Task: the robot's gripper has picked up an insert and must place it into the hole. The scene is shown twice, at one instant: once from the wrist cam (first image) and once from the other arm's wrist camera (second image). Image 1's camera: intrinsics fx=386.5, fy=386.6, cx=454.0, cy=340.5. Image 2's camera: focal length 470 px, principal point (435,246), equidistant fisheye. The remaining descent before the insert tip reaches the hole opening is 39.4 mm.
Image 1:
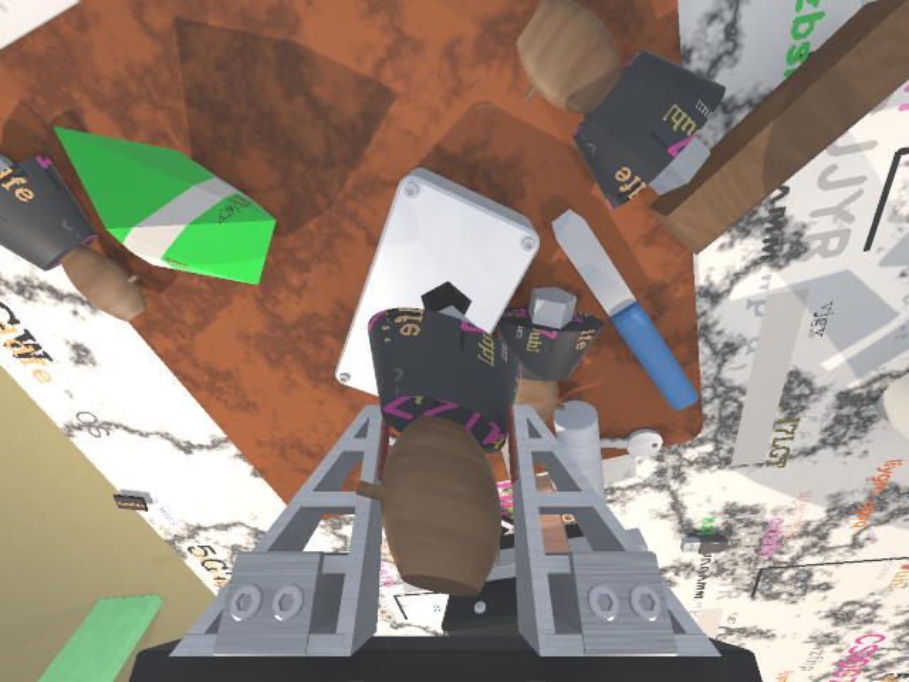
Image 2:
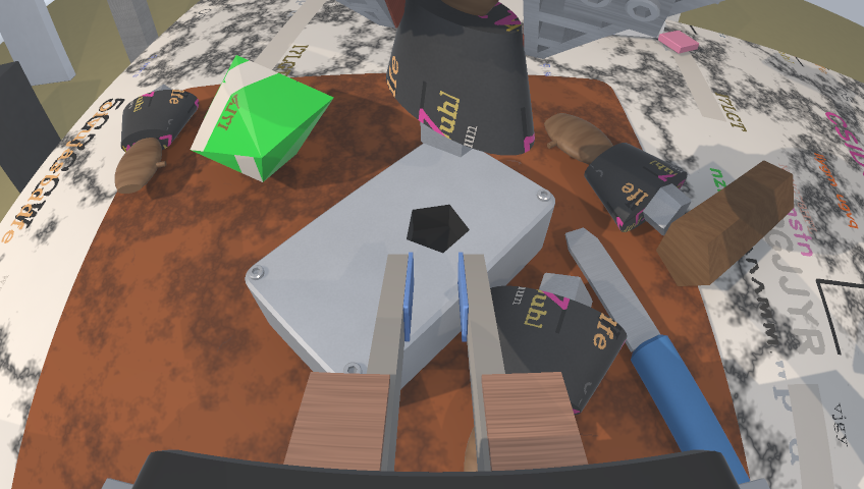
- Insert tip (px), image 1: (447,331)
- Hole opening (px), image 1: (445,306)
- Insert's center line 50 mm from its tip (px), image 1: (445,438)
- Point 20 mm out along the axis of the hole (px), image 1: (443,326)
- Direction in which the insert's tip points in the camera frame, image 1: [0.00, -0.57, 0.82]
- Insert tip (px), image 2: (454,132)
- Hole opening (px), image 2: (436,226)
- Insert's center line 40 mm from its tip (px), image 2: (460,24)
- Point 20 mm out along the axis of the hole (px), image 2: (436,188)
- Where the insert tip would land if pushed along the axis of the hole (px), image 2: (450,213)
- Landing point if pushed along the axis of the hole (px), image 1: (451,290)
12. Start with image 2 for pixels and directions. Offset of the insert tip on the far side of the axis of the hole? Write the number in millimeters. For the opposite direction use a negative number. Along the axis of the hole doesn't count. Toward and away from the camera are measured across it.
6.8
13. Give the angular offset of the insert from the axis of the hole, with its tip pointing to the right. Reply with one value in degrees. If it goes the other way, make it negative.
0
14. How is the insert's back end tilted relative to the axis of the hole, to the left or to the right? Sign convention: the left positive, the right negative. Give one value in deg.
0
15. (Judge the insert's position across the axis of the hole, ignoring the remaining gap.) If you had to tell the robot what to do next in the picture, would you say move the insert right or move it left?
I'd say move it left.
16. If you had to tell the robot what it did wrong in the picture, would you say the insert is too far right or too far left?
I'd say it's too far right.
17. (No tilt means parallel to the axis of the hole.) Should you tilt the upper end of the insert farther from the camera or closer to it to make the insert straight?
farther
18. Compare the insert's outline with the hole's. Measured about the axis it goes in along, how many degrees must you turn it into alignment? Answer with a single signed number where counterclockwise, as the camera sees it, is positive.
+3 degrees
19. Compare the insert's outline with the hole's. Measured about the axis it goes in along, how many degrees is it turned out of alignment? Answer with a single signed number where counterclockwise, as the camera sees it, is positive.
-3 degrees
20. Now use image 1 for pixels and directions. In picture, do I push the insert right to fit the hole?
No
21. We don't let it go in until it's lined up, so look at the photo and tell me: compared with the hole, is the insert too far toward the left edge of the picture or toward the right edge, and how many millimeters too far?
Toward the right edge, 2.0 mm
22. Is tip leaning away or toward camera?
toward
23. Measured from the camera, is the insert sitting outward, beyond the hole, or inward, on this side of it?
Inward
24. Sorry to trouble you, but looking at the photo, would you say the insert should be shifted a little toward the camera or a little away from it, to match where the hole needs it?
away
